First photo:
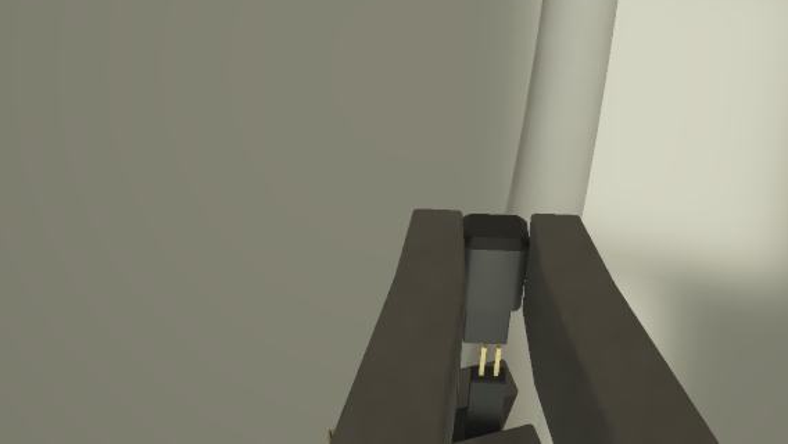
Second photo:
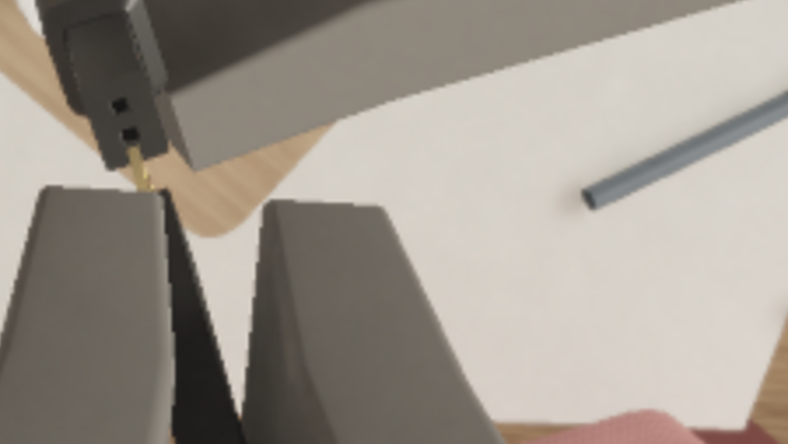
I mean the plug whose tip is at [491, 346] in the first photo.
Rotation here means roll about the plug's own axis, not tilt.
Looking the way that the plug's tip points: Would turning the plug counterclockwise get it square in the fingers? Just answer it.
no
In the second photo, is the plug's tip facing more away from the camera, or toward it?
away
